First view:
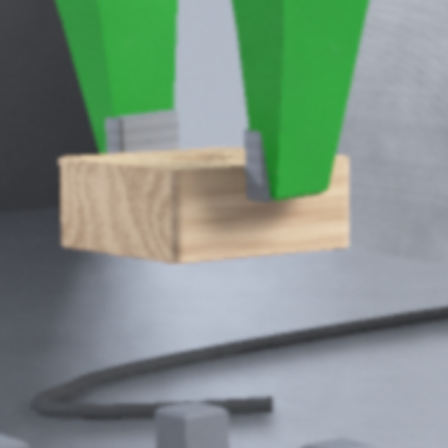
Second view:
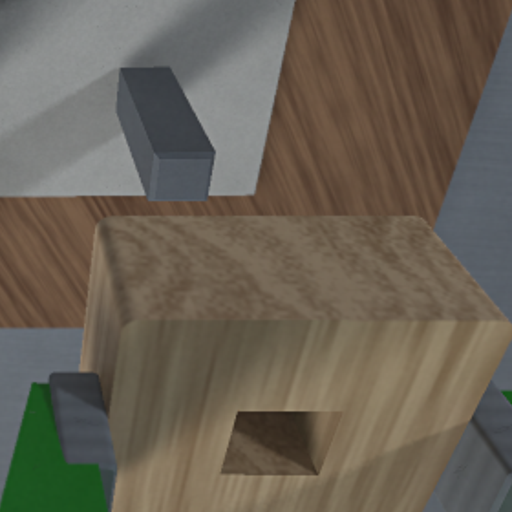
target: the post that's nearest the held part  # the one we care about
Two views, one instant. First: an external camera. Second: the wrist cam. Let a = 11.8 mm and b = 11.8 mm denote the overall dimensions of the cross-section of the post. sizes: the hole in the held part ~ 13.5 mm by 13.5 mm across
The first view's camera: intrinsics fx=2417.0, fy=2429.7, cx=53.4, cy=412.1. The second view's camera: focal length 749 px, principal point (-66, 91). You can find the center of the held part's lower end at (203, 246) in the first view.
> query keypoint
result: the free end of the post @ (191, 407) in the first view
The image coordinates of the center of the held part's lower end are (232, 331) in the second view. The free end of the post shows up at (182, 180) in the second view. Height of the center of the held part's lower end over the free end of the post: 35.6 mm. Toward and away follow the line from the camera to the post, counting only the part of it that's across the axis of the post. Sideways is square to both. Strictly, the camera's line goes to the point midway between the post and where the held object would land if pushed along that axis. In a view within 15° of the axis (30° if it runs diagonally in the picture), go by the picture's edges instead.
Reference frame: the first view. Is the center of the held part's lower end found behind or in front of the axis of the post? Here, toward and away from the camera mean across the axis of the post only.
Behind
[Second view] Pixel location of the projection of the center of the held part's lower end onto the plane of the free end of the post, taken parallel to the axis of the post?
(176, 195)
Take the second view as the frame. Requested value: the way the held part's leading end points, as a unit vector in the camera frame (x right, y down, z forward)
[0.02, -0.50, 0.87]
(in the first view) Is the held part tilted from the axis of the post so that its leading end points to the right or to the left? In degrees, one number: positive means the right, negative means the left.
-1
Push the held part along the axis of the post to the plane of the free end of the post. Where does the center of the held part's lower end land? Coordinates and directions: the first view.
(207, 405)
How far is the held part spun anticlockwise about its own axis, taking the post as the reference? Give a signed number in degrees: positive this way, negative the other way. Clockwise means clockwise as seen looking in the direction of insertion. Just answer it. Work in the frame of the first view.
-1
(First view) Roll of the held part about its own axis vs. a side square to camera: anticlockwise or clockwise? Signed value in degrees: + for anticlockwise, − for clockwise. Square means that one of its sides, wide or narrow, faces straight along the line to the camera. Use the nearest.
35
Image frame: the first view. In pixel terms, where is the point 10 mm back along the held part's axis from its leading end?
(202, 201)
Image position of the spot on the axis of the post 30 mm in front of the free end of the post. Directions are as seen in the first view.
(188, 273)
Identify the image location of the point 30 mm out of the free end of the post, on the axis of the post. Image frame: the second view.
(230, 288)
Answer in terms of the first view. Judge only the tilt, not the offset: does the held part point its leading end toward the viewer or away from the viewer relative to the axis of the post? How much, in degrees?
1 deg toward
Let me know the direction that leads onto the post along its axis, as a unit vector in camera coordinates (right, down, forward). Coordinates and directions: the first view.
[0.04, 0.98, 0.20]
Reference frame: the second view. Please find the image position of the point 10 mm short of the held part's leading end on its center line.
(254, 384)
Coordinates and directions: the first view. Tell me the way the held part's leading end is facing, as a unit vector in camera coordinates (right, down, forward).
[0.02, 0.98, 0.18]
